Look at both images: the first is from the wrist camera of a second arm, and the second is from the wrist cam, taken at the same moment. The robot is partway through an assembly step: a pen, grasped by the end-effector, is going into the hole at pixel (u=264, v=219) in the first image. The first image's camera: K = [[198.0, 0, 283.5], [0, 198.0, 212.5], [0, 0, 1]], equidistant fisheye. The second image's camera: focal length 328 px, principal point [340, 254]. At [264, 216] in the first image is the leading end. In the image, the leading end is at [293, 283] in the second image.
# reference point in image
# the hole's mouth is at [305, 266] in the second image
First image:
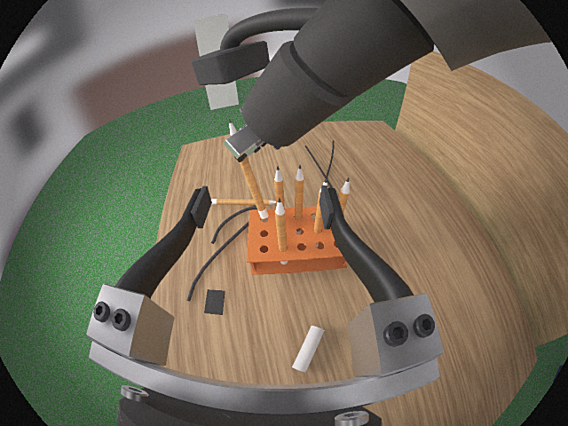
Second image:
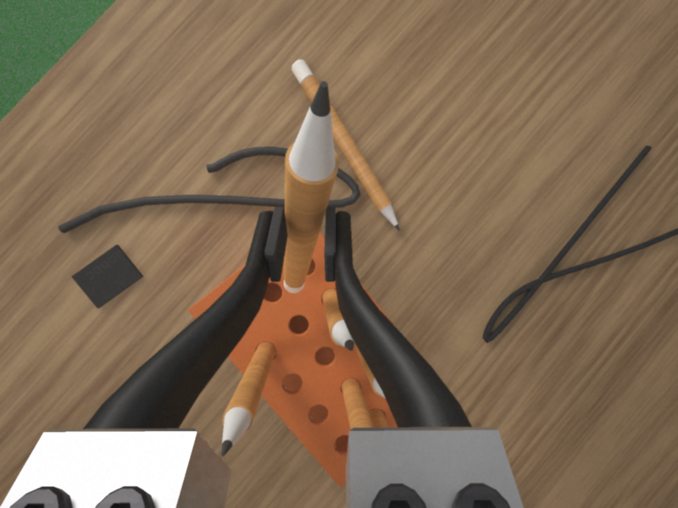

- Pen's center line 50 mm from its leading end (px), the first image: [251, 180]
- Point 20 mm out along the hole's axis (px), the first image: [262, 208]
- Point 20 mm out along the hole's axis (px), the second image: [304, 269]
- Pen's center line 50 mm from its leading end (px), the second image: [298, 250]
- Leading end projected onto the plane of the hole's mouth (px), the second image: [295, 280]
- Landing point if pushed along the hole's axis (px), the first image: [266, 224]
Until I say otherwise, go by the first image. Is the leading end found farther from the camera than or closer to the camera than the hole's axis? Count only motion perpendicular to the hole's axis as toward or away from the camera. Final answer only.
Closer
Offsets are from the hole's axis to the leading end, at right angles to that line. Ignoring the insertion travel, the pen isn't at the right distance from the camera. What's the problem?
It's too close to the camera.
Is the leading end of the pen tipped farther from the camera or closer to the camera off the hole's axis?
Closer
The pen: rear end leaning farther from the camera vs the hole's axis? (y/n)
Yes
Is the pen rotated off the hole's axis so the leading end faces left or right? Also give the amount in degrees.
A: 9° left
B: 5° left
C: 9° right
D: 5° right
C
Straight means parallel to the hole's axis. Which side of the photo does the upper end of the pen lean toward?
The left.
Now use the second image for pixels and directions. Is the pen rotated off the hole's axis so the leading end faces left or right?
Left
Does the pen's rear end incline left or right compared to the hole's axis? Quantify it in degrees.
Right, 5°
